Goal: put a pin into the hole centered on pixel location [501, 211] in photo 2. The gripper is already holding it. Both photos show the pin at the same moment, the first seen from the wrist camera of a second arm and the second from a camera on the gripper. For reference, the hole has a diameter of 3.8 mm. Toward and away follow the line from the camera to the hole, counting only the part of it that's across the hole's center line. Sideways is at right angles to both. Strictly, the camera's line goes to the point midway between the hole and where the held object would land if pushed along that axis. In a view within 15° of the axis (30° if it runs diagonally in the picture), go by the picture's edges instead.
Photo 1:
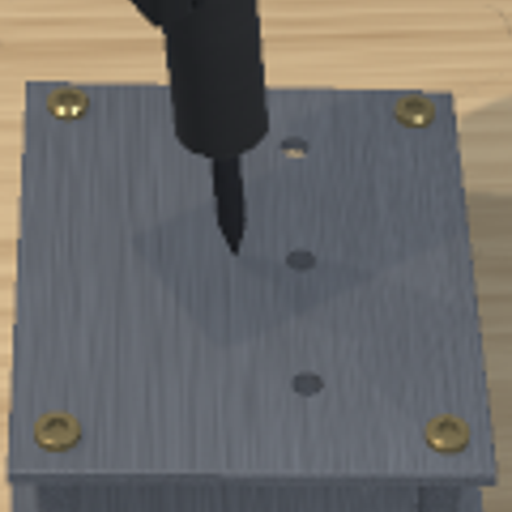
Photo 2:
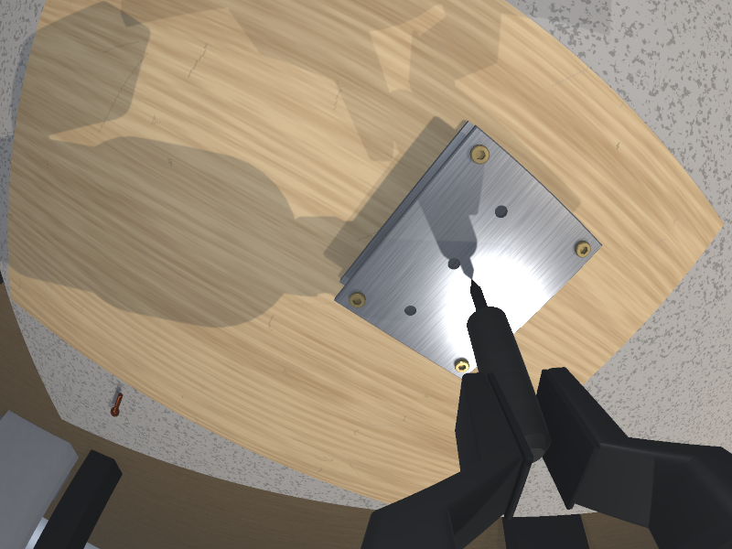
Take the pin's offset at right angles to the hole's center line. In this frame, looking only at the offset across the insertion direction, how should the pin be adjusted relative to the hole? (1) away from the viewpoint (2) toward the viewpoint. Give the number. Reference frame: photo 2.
2
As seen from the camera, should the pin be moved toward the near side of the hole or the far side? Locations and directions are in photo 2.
near
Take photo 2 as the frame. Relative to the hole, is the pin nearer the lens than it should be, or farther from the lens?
Farther
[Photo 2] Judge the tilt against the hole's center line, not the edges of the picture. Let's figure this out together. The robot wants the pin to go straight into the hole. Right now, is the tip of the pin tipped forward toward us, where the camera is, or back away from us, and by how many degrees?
Forward toward us, 7.1 degrees.
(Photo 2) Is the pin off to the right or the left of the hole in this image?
The left
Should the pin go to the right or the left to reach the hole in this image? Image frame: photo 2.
The right
